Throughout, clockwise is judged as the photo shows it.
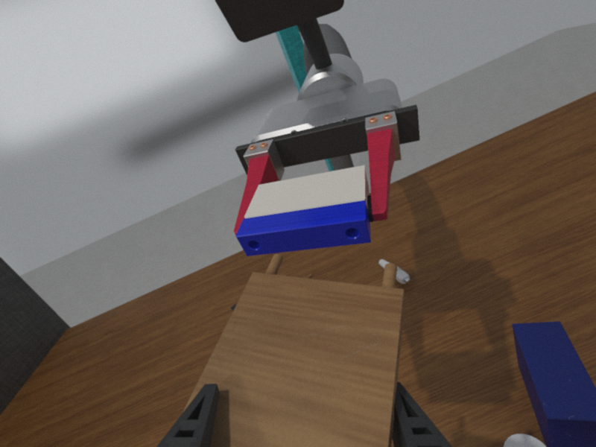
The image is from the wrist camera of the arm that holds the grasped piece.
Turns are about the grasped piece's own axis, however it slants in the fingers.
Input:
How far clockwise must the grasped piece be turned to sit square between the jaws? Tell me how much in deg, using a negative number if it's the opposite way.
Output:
15
